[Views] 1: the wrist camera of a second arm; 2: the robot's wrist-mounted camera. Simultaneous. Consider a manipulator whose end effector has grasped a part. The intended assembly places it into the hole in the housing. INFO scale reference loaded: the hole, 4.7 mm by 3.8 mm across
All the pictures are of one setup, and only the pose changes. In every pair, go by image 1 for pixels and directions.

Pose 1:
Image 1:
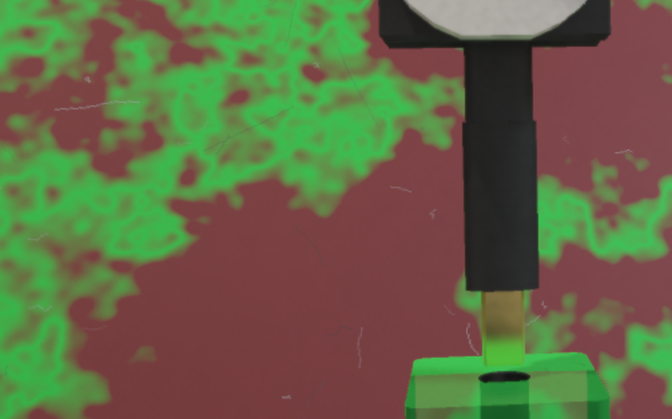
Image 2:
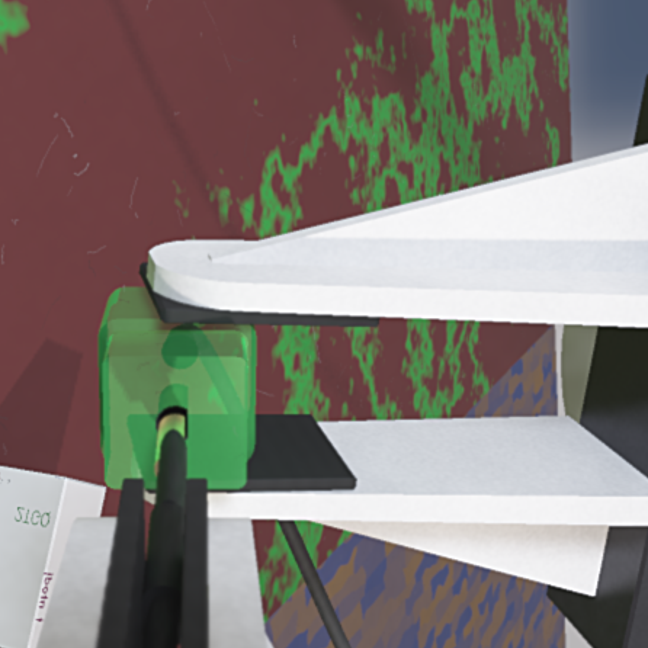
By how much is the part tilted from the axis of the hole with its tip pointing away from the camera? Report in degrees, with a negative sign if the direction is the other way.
0
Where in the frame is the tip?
[504, 363]
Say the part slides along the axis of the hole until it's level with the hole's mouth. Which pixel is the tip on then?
[504, 377]
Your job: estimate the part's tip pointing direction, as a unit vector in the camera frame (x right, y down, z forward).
[0.02, 1.00, 0.03]

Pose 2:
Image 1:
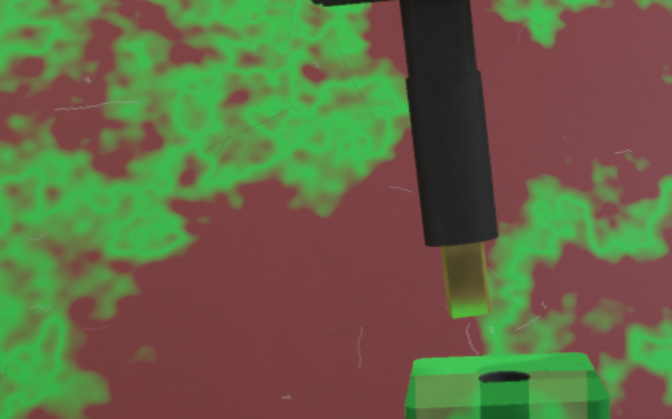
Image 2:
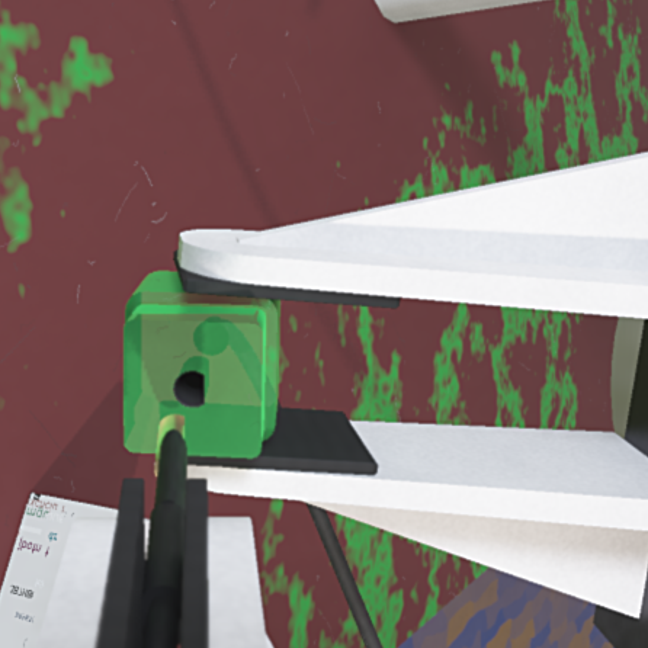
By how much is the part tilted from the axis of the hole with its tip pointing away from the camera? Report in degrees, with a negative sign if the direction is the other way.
6
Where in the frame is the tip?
[469, 312]
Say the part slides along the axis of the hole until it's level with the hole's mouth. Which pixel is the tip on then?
[471, 374]
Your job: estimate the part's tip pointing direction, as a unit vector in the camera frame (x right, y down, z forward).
[0.10, 0.98, 0.15]
